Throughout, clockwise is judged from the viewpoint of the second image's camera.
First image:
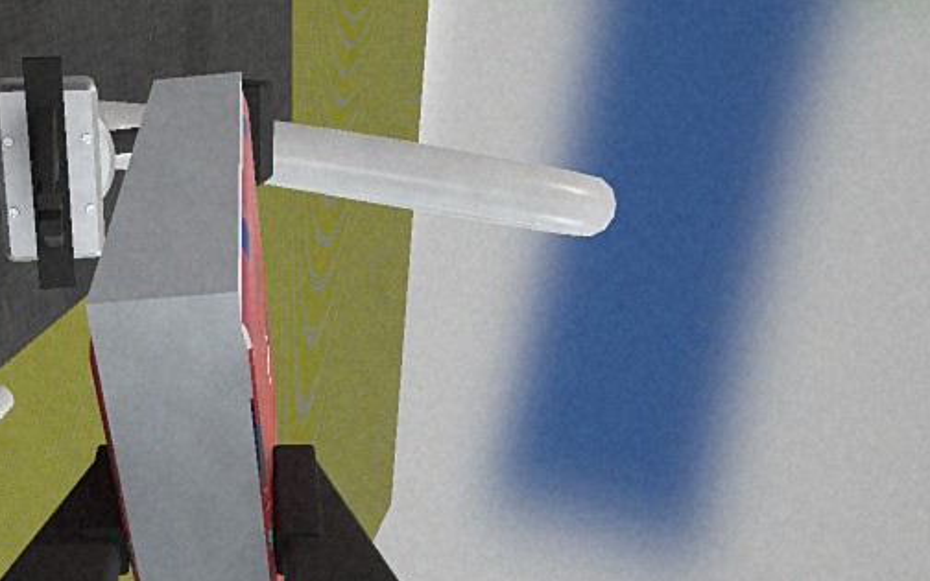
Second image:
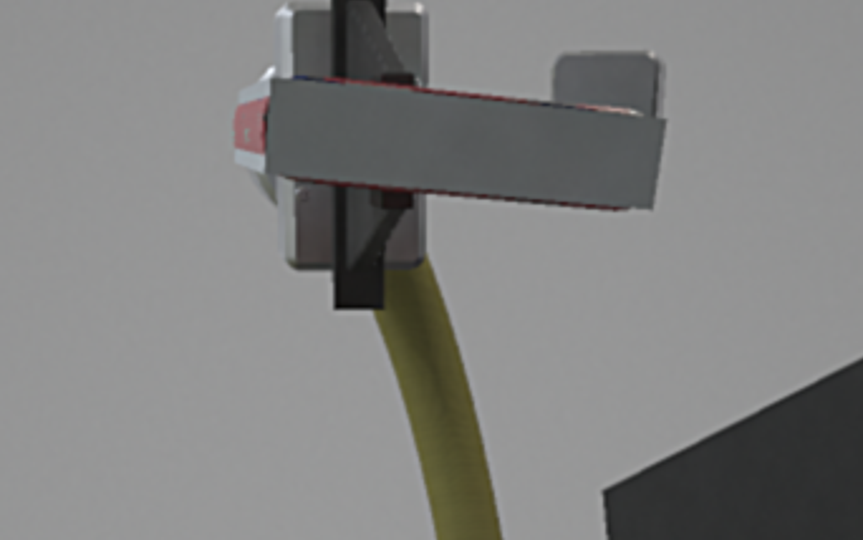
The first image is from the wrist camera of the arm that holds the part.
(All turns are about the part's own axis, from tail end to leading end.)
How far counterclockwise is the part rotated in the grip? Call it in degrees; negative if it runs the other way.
-5
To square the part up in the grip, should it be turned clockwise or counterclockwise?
Counterclockwise
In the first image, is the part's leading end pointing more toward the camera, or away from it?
Away
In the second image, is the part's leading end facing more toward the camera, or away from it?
Toward
